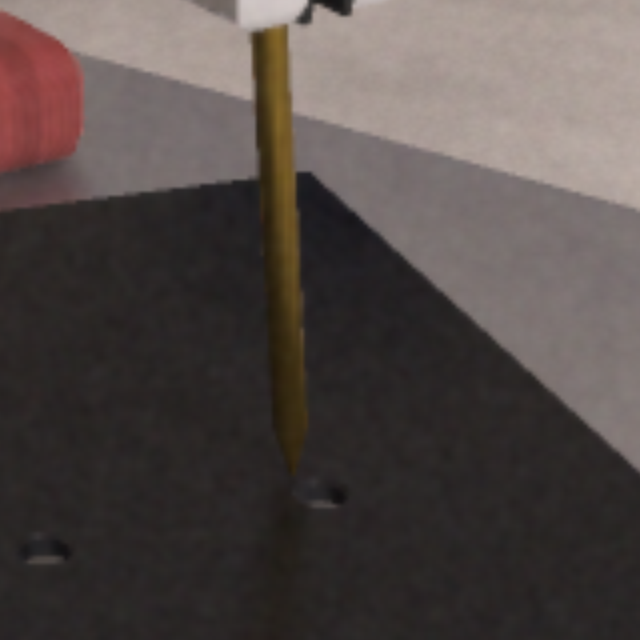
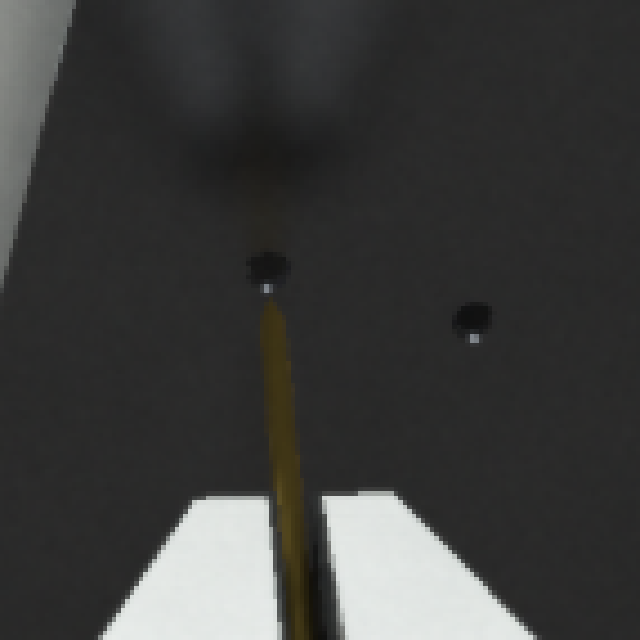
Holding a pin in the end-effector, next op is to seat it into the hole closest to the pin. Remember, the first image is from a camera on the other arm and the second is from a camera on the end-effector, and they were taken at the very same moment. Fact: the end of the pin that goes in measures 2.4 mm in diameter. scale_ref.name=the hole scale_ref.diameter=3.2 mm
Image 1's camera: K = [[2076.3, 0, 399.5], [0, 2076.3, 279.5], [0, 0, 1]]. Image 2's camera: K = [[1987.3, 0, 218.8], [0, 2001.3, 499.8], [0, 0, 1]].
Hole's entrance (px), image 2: (267, 270)
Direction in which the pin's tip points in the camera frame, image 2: [-0.03, -0.65, 0.76]
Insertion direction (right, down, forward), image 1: [-0.05, 0.90, 0.42]
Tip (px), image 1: (292, 474)
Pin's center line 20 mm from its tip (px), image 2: (283, 444)
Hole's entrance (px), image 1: (321, 492)
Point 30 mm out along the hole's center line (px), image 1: (340, 68)

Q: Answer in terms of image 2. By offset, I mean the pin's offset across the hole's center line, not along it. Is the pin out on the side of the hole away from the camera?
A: Yes

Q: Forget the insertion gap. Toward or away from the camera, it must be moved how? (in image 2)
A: Toward the camera
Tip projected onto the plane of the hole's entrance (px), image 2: (270, 299)

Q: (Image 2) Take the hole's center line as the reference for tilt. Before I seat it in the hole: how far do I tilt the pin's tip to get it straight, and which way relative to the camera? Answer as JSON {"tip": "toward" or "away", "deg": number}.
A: {"tip": "away", "deg": 6}

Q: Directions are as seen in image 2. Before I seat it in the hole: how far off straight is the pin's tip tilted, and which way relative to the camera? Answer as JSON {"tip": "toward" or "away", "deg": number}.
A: {"tip": "toward", "deg": 6}
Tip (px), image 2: (270, 300)
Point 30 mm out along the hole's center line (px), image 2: (283, 461)
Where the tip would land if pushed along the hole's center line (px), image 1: (292, 476)
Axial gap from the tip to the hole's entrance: 0.2 mm

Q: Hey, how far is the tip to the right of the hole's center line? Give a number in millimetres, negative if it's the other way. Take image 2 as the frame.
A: 0.0
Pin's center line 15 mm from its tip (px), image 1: (281, 267)
